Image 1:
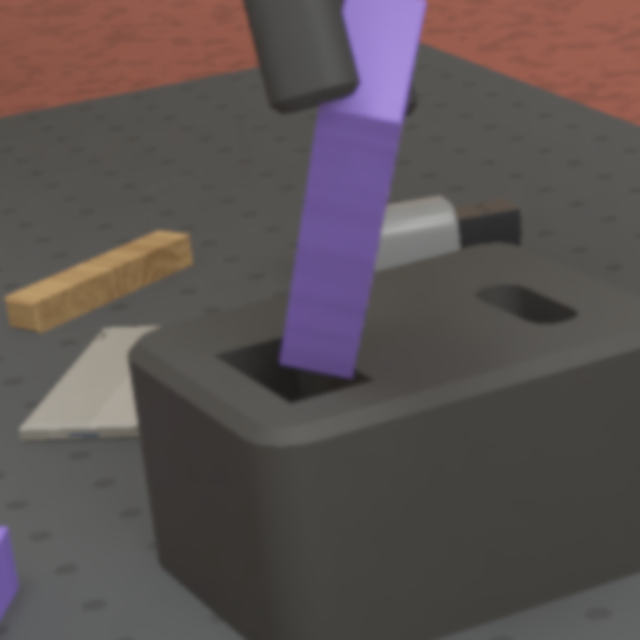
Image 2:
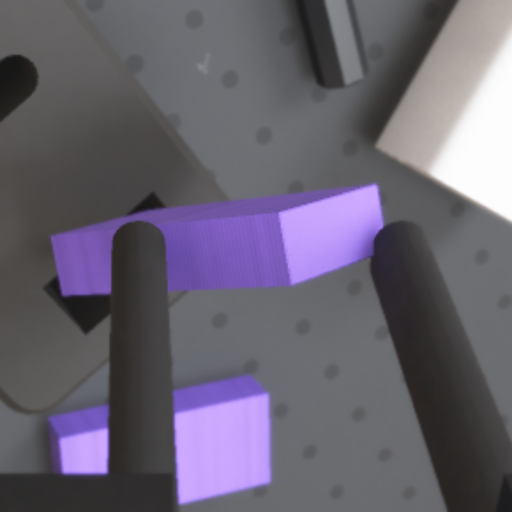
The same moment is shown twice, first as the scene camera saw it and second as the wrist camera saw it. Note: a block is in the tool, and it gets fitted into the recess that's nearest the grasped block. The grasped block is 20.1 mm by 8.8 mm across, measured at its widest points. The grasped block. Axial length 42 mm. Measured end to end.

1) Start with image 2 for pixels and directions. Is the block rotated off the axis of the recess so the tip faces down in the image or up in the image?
down

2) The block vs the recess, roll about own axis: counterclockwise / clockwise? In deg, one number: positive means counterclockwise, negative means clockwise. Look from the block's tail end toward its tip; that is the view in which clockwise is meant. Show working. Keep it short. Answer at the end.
Across its tip, its midline runs from (100, 222) to (111, 280)
Matched to the recess, that would run from (89, 231) to (123, 271)
So it's rolled about 36° clockwise
Final answer: -36

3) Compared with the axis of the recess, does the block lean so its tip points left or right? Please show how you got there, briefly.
Tip at (106, 251)
30 mm back along its center line: (260, 238)
If it were straight, that would be at (176, 329)
The difference has a component of 96.9 px right
At about 7.31 px/mm, that's 96.9 / 7.31 = 13.3 mm
Its tail end leans asin(13.3 / 30) = 26° that way, so its tip points left
Final answer: left

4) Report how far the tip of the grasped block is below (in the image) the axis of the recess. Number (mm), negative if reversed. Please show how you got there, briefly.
Tip at (106, 251), recess at (119, 264)
Gap along the axis ≈ 5.8 mm
Pushed straight in, it lands at (95, 239)
Its miss has a component of 27.8 px up in the image
Scale that way ≈ 6.08 px/mm
Offset = 27.8 / 6.08 = 4.6 mm
Final answer: -4.6
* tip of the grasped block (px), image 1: (329, 310)
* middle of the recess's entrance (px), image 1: (291, 367)
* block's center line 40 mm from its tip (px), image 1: (371, 66)
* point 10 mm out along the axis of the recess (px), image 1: (282, 289)
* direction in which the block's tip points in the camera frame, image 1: [-0.12, 0.62, 0.78]
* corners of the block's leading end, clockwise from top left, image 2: (49, 235), (147, 210), (158, 265), (61, 295)
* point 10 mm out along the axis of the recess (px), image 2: (139, 287)
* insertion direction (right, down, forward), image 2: [-0.31, -0.34, 0.89]
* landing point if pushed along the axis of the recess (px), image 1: (334, 355)

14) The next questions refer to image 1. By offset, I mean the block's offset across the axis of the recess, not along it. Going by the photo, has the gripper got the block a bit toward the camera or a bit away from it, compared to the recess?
A bit away from the camera, 2.6 mm.

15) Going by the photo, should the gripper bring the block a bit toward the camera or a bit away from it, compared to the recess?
A bit toward the camera, 2.6 mm.
